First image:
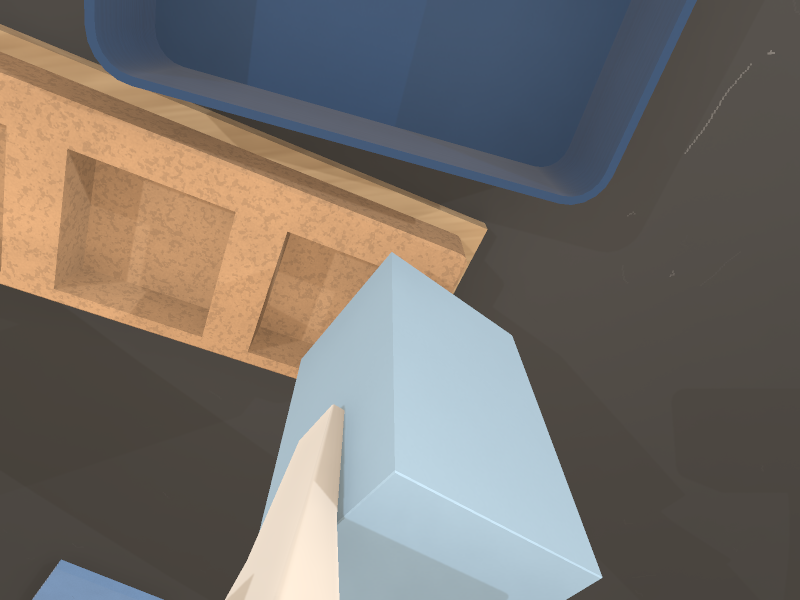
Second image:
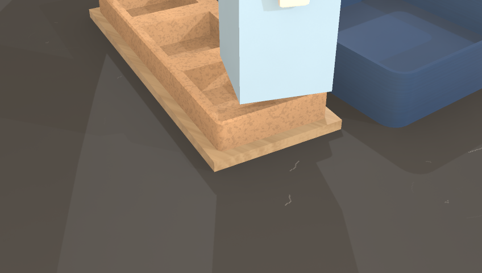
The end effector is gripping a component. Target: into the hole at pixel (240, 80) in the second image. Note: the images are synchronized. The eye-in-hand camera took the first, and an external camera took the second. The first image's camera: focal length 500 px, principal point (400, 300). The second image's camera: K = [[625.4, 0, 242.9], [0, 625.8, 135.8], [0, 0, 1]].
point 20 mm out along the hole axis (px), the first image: (329, 351)
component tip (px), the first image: (405, 347)

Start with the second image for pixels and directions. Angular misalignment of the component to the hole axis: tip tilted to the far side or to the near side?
far side

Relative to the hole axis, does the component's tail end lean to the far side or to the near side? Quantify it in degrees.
2° to the near side
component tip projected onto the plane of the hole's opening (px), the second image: (272, 95)

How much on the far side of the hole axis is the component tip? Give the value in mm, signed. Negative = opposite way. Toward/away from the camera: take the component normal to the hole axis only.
-16.7

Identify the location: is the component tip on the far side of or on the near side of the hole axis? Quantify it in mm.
16.7 mm to the near side
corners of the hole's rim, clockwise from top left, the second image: (182, 71), (256, 51), (301, 89), (221, 113)
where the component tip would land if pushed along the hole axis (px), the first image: (405, 323)
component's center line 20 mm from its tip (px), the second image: (274, 41)
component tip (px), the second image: (273, 72)
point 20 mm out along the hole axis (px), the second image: (240, 50)

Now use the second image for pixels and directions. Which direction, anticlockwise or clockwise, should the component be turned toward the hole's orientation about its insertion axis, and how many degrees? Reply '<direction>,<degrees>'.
anticlockwise,15
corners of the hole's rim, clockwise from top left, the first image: (287, 231), (431, 285), (376, 394), (247, 352)
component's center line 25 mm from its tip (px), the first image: (408, 396)
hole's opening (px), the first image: (336, 320)

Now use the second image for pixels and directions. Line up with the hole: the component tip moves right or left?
left

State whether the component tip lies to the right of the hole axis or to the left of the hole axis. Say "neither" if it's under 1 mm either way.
right

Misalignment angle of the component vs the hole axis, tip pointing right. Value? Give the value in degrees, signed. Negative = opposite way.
0
